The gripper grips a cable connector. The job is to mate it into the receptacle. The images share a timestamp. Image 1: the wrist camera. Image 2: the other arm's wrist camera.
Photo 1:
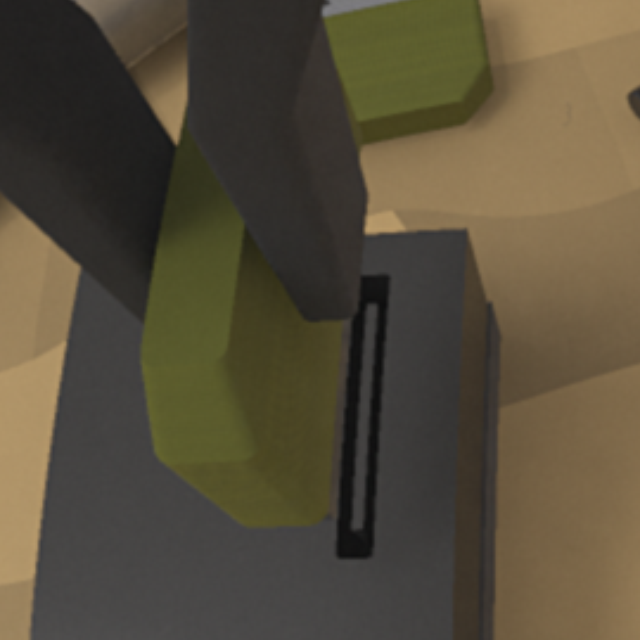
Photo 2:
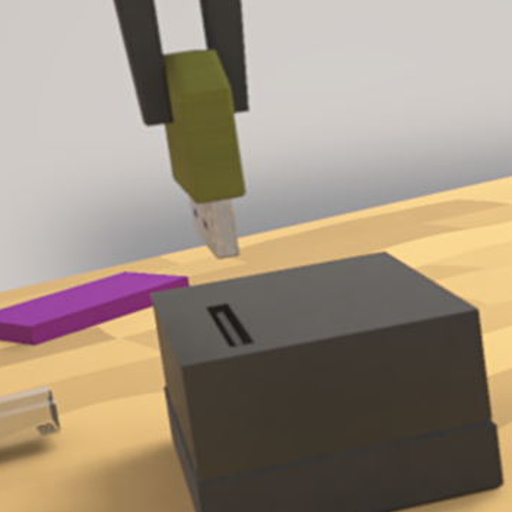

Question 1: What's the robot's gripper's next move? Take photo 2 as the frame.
It's lined up and straight, so push it straight in.
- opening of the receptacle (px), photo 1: [362, 409]
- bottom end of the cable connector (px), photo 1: [328, 356]
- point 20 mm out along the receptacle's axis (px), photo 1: [314, 334]
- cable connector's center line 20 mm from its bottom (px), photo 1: [267, 259]
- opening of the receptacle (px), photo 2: [228, 323]
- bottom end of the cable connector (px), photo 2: [215, 242]
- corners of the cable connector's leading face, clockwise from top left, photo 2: [193, 231], [214, 227], [240, 255], [216, 259]
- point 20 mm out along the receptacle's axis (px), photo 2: [211, 214]
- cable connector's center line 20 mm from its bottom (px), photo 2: [198, 130]
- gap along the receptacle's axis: 14.9 mm
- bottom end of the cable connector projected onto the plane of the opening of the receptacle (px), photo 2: [228, 323]
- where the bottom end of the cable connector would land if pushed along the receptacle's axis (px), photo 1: [363, 410]
